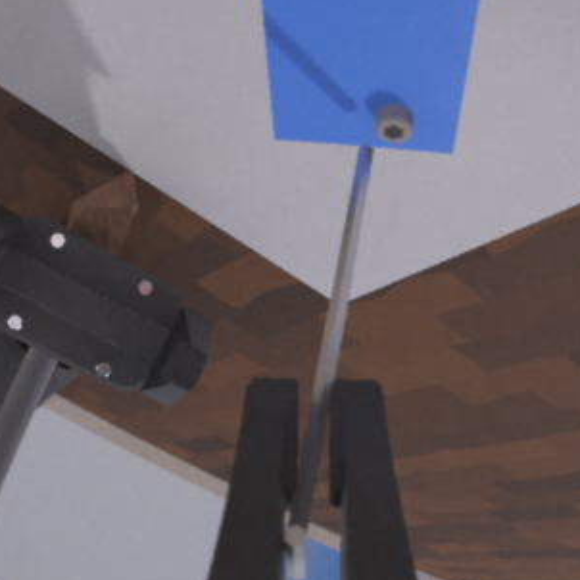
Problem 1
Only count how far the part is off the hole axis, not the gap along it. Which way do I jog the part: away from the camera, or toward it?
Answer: toward

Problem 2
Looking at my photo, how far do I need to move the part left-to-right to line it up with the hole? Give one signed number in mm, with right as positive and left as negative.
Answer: +4.6 mm

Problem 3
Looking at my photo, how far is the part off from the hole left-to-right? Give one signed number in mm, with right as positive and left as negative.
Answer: -4.6 mm

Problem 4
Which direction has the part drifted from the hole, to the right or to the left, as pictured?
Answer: It has drifted to the left.

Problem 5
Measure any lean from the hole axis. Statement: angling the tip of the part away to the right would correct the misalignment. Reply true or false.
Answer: false
